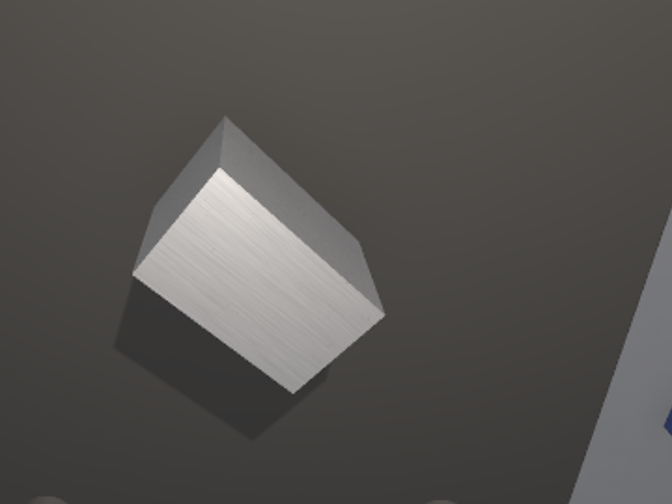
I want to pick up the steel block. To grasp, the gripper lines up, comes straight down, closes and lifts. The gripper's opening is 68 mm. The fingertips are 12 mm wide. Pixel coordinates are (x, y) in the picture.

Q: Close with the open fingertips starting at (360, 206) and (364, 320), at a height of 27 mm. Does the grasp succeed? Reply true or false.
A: false
